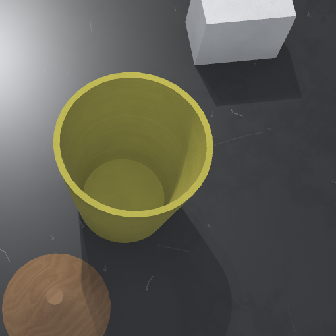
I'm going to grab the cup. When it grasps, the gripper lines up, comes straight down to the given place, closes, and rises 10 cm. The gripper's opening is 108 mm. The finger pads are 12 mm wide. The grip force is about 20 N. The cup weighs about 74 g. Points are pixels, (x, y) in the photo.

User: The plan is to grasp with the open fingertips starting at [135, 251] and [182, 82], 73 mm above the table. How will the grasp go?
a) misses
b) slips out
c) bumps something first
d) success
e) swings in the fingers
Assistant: d
